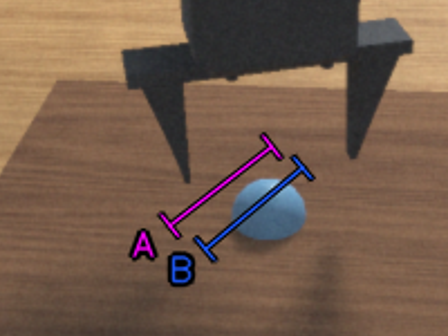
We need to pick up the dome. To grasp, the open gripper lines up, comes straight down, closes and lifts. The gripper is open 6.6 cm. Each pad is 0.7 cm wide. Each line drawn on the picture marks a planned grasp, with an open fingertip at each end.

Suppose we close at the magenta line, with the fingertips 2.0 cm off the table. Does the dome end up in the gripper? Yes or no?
No
